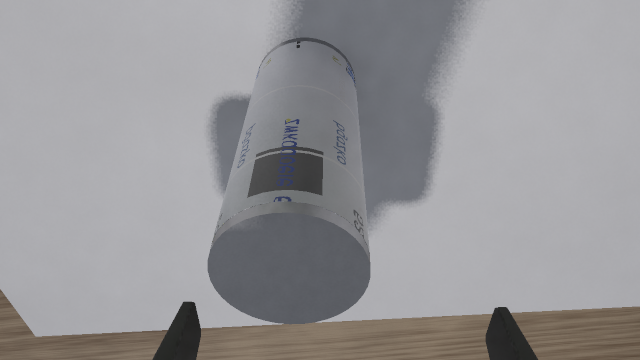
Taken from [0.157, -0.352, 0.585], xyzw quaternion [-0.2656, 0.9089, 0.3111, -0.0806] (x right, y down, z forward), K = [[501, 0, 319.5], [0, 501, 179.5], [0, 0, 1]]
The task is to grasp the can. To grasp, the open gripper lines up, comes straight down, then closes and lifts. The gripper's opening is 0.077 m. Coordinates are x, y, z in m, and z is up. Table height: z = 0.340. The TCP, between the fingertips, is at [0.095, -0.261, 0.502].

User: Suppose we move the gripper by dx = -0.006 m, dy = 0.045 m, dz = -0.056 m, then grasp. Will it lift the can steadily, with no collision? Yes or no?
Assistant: No
